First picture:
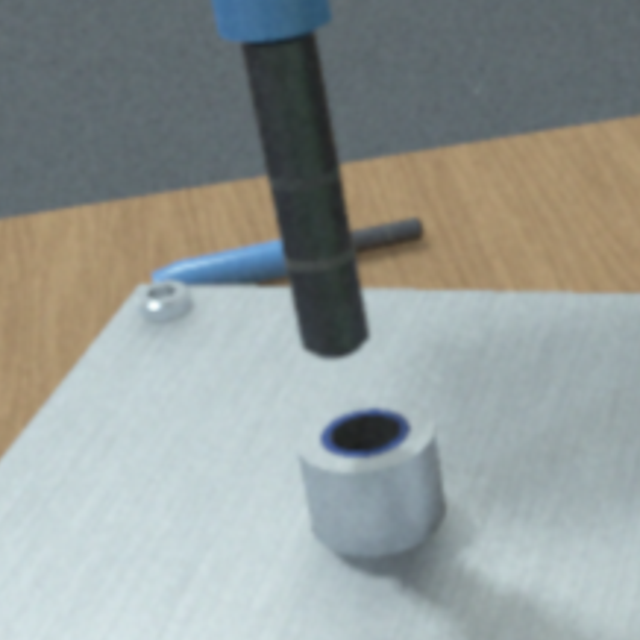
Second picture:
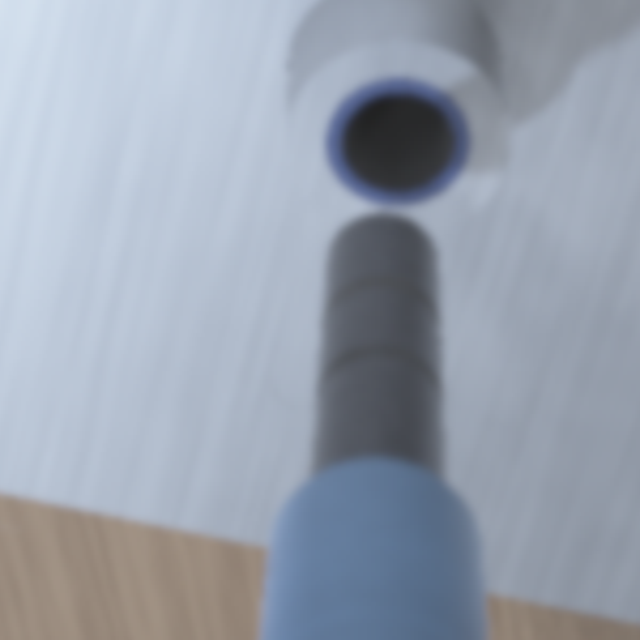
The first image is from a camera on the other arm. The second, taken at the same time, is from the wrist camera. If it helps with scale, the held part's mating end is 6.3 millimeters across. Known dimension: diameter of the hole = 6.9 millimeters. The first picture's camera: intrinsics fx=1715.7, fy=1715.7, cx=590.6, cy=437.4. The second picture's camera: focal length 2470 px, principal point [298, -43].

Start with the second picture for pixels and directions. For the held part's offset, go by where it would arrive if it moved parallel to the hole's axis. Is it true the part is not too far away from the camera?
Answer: No
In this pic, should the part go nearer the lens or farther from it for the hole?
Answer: Nearer
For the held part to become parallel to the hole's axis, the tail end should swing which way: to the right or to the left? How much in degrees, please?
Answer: 2° right
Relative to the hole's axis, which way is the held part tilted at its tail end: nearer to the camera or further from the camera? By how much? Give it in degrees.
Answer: 5° nearer
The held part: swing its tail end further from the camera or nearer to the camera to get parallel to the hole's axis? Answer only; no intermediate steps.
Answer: Further
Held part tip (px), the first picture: [337, 349]
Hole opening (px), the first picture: [365, 433]
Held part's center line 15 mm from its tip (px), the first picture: [308, 194]
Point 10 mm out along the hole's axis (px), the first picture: [350, 342]
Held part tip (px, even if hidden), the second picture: [382, 256]
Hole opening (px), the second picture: [397, 142]
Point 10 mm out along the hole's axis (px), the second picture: [402, 228]
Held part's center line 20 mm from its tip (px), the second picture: [378, 438]
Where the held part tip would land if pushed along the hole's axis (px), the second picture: [379, 166]
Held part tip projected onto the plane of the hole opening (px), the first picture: [353, 443]
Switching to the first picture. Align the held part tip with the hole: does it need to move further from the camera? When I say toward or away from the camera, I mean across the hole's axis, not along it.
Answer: Yes
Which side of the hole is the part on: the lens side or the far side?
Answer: the lens side
